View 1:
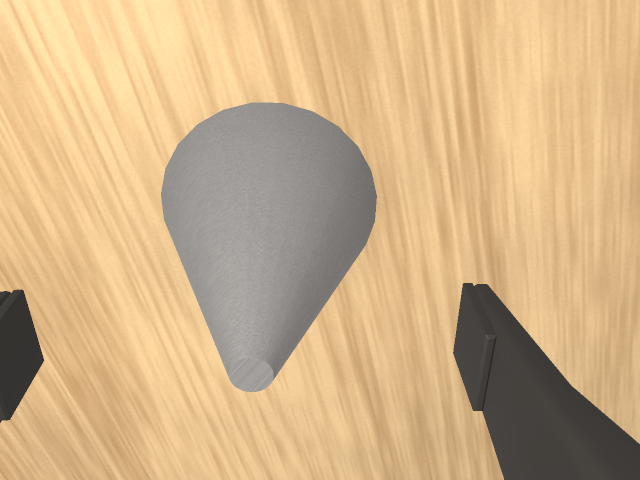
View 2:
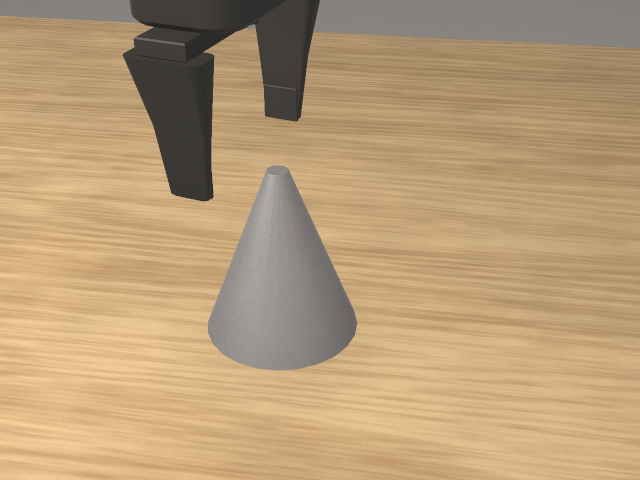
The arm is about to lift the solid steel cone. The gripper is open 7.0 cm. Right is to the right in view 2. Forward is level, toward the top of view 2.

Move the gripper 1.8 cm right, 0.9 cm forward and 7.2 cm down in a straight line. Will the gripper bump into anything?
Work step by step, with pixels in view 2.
Path of the gripper's tip: [241, 153] to [293, 294]
Height above the table: 7.5 cm to 0.3 cm
After 5.6 cm, a finger hits the solid steel cone at [259, 313].
Answer: Yes.
